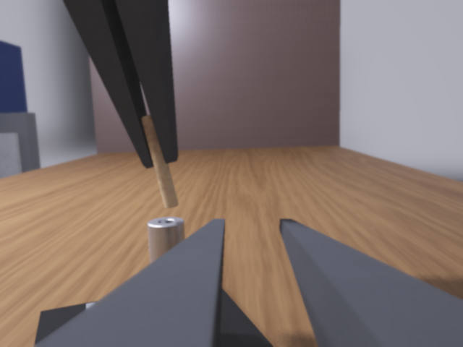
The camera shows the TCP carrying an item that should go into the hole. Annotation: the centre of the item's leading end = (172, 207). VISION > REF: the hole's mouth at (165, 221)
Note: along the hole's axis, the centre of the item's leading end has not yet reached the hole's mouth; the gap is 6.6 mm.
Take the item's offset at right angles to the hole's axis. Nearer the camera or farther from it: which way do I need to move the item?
Farther from it.

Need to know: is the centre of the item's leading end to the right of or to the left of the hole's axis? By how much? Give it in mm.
Right, 3 mm

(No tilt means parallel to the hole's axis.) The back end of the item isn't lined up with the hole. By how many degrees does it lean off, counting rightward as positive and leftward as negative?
-11°

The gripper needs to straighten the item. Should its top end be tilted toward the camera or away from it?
toward

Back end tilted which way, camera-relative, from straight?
Away from the camera.

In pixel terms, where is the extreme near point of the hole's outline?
(166, 223)

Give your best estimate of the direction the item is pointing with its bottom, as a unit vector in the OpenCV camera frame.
[0.24, 0.97, 0.07]

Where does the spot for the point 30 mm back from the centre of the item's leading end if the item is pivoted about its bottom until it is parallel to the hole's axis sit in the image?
(168, 134)

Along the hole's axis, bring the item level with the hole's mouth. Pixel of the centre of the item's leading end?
(173, 222)
